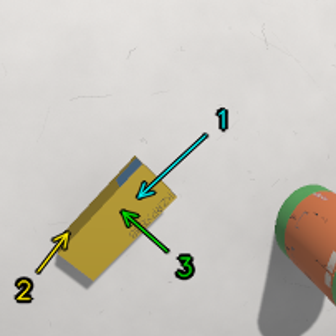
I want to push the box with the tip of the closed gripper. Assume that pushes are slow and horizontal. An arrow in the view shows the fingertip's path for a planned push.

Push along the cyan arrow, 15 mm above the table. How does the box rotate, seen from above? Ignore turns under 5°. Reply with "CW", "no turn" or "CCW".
no turn
